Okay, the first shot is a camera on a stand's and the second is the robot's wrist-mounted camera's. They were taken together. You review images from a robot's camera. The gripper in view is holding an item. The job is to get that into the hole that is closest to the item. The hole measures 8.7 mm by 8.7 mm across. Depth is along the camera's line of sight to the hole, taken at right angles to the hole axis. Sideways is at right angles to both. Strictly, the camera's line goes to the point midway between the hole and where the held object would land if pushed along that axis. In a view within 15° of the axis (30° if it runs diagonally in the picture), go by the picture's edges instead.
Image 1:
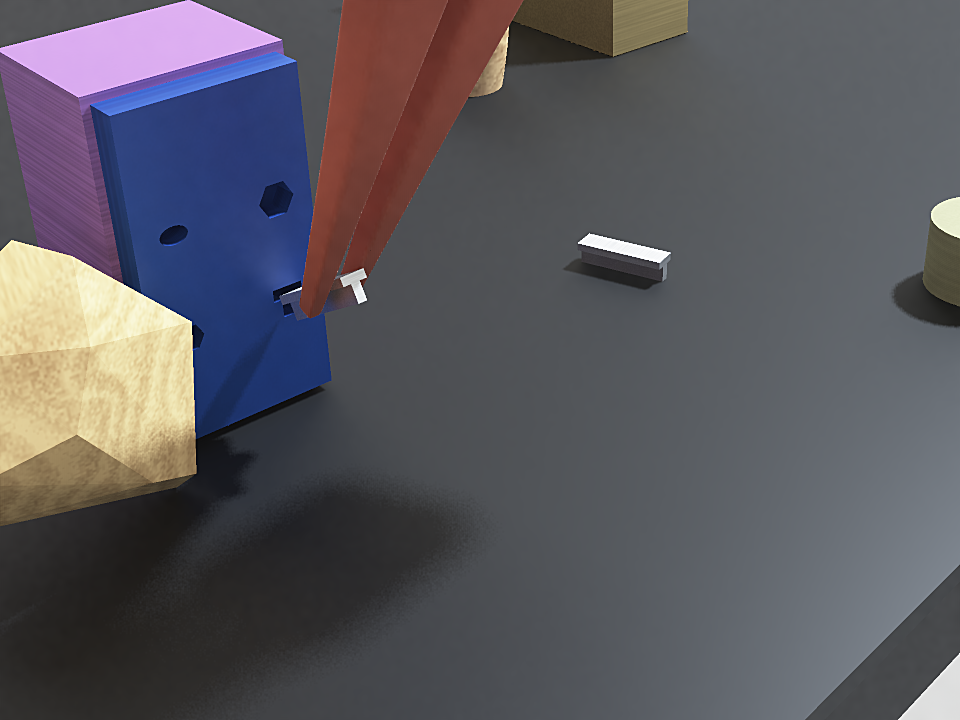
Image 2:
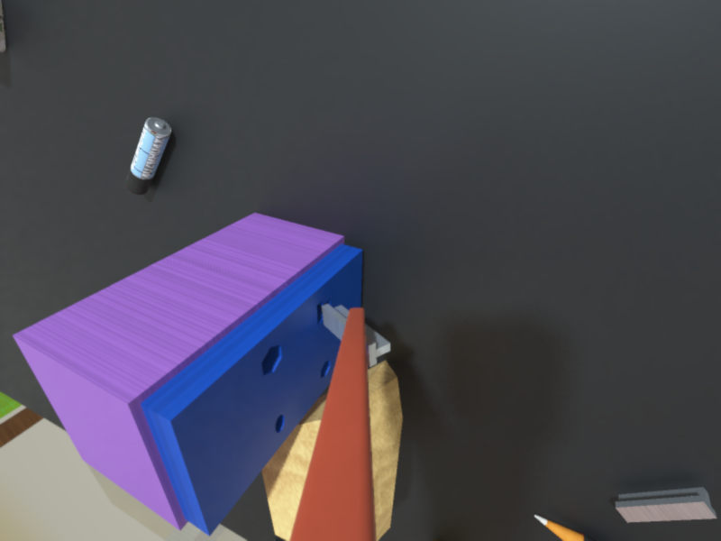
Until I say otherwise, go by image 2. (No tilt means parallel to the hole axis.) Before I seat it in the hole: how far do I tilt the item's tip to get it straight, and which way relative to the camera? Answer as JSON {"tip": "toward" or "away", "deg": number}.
{"tip": "toward", "deg": 27}
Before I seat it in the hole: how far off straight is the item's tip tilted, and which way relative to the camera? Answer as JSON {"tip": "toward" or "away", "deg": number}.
{"tip": "away", "deg": 27}
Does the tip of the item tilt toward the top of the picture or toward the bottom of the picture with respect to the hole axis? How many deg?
13° up
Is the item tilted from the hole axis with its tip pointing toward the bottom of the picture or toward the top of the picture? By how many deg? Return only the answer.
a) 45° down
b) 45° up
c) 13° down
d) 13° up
d
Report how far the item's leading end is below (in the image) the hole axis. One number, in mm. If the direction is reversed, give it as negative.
0.0
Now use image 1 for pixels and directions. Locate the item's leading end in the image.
(295, 305)
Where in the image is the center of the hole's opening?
(288, 300)
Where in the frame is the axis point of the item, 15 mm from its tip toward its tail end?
(327, 296)
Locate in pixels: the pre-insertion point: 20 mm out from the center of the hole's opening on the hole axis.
(331, 328)
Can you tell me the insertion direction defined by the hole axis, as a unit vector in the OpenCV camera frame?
[-0.63, -0.38, 0.68]
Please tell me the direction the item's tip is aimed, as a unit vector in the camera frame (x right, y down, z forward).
[-0.63, 0.13, 0.77]
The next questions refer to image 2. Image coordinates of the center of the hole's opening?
(323, 309)
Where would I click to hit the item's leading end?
(332, 311)
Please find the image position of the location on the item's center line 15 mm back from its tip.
(355, 331)
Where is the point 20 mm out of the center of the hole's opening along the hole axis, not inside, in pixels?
(374, 326)
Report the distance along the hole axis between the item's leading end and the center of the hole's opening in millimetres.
3.5 mm
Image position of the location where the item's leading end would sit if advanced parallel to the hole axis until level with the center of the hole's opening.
(324, 308)
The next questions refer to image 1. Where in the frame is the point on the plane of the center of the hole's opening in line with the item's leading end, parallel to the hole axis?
(288, 300)
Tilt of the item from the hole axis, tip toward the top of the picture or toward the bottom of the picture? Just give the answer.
down
